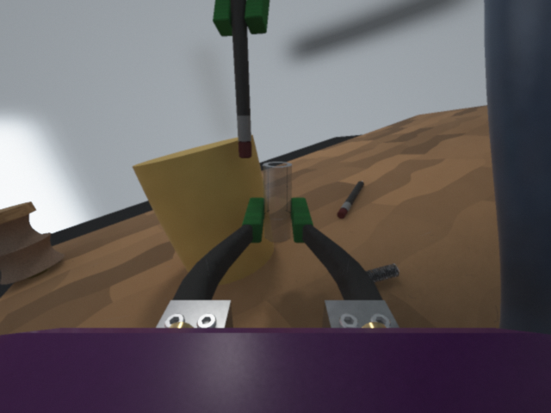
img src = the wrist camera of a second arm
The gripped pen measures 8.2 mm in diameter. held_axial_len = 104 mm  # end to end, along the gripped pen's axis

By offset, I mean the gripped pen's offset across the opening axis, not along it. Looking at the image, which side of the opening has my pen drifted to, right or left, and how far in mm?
Left, 19 mm

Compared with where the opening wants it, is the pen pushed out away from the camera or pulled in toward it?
Pushed out
